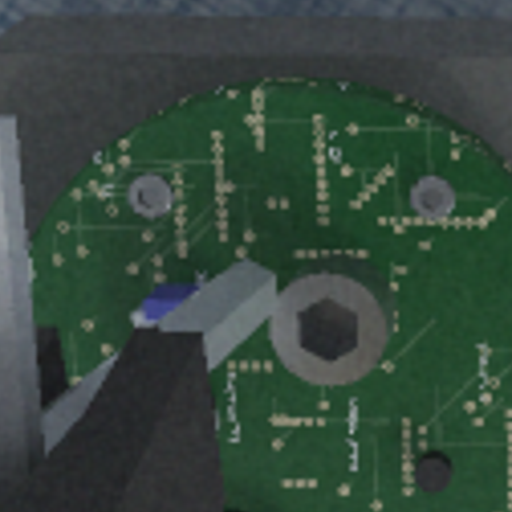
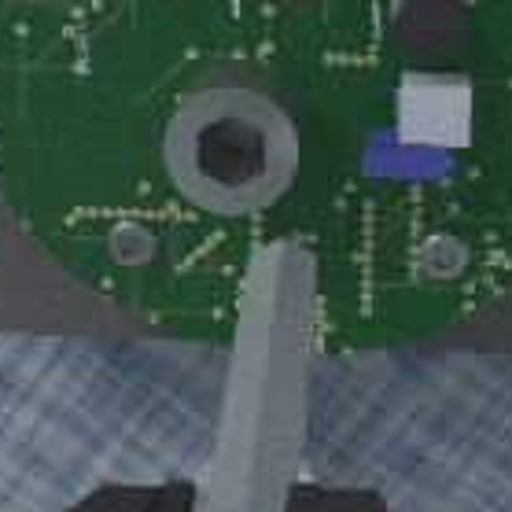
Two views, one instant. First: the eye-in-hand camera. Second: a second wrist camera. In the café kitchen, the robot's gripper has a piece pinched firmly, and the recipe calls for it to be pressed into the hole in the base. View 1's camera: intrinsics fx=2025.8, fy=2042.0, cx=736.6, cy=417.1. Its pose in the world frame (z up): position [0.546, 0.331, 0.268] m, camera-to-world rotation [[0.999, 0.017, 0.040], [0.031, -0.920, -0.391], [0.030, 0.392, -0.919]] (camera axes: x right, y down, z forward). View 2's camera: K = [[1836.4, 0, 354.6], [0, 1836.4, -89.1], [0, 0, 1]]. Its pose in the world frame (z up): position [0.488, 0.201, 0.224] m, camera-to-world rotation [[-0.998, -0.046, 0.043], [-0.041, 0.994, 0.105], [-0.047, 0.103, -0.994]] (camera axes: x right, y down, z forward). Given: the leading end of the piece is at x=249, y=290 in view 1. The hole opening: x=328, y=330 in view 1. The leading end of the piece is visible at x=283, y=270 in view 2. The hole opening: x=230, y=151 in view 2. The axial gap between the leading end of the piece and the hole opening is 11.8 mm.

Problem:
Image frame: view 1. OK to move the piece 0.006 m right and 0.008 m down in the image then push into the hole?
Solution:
No. Swing the piece's back end 3° down in the image, pivoting on its tip. Then make that move, and guide it straight in.

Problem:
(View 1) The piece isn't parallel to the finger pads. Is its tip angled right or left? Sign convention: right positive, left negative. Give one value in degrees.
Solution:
0
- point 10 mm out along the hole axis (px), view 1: x=313, y=353
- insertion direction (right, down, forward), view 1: [-0.03, -0.30, 0.95]
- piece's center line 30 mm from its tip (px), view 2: x=261, y=435
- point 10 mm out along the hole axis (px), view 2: x=218, y=186
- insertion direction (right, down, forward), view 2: [0.05, -0.20, 0.98]
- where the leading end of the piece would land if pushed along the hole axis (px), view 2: x=293, y=225
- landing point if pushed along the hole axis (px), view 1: x=269, y=266

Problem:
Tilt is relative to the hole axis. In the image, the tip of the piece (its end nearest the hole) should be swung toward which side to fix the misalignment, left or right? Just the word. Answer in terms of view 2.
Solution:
right

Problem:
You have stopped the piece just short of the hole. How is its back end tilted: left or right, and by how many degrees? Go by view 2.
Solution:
Right, 2°
